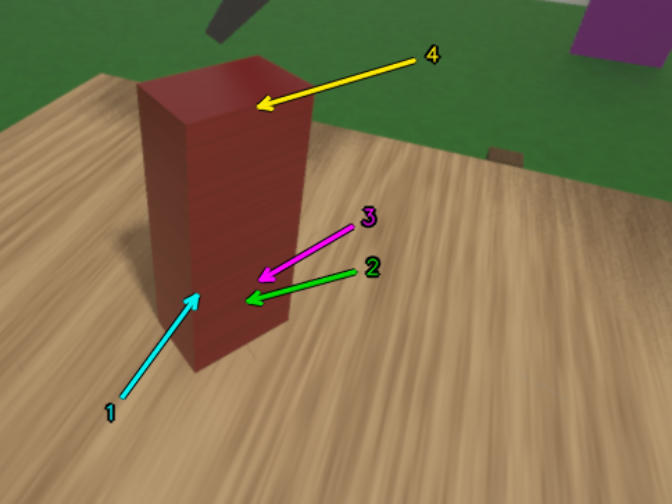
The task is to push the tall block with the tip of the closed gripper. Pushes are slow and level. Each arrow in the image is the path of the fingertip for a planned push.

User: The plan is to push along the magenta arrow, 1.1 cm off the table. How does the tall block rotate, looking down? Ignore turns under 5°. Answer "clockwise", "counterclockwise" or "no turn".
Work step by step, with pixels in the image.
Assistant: The push goes from (351, 226) to (261, 279).
In the image, it goes mostly left.
The center of mass is at (225, 221). Projected to the push's height, it's at (224, 300).
The push's line passes through the center of mass.
Pushing left, through the center of mass, slides it with almost no turn.
Answer: no turn
